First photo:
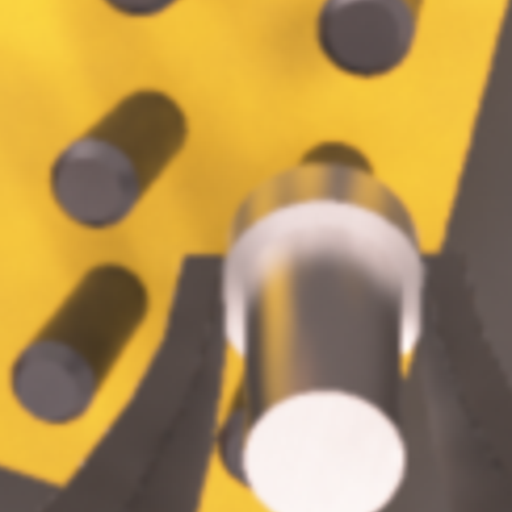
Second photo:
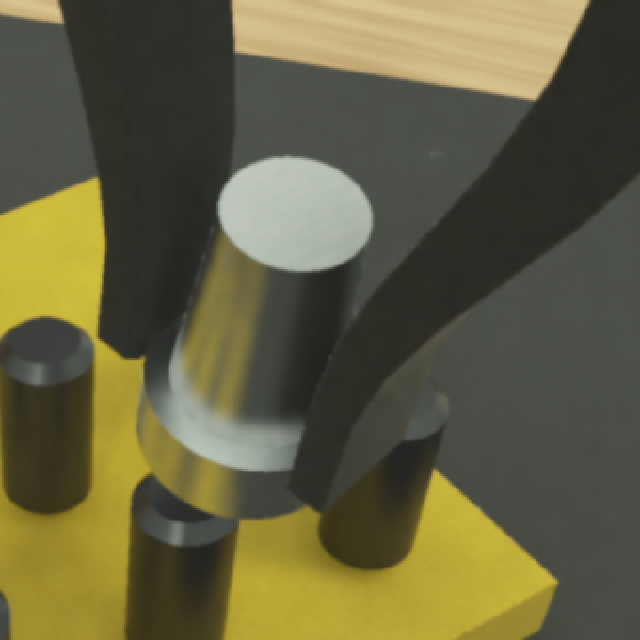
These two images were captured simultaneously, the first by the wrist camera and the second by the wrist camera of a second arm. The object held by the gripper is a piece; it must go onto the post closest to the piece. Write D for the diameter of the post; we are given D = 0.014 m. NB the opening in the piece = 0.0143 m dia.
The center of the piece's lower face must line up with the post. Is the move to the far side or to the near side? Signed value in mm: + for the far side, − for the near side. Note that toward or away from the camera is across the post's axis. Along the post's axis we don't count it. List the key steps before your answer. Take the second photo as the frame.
The second photo: leading end at [242, 430], post at [186, 493]
The first photo: leading end at [322, 251], post at [308, 253]
Let g be the gap along the axis, d the offset away from the second photo's camera, and s the offset to the right in the second photo
s ≈ 6.0 mm
In the second photo it looks 8.3 mm out along the axis: 0.67 g + 0.74 d - 0.02 s = 8.3
In the first photo it looks -0.9 mm out along the axis: 0.45 g - 0.51 d - 0.73 s = -0.9
Solving: g = 10.2 mm, d = 2.2 mm
Answer: -2.2
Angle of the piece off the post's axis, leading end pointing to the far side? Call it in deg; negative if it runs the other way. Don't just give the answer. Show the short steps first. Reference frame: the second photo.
Leading end at [242, 430]
30 mm back along its center line: [282, 266]
If it were straight, that would be at [266, 232]
The difference has a component of 29.0 px to the near side
At about 5.99 px/mm, that's 29.0 / 5.99 = 4.8 mm
Its back end leans asin(4.8 / 30) = 9° that way, so its leading end points to the far side
Answer: 9
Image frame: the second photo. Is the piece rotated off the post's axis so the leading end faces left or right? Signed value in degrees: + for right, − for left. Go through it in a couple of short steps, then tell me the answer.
Leading end at [242, 430]
30 mm back along its center line: [282, 266]
If it were straight, that would be at [266, 232]
The difference has a component of 18.4 px right
At about 9.62 px/mm, that's 18.4 / 9.62 = 1.9 mm
Its back end leans asin(1.9 / 30) = 4° that way, so its leading end points left
Answer: -4
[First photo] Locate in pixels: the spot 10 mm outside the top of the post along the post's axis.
[297, 286]
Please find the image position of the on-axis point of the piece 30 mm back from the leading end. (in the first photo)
[323, 404]
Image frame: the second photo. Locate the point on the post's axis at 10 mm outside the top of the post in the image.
[191, 438]
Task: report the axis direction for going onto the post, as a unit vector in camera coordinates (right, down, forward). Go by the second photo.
[0.04, 0.66, 0.75]
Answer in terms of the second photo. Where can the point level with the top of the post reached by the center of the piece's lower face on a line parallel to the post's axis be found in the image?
[235, 485]
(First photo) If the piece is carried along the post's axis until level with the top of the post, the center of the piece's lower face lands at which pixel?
[332, 220]
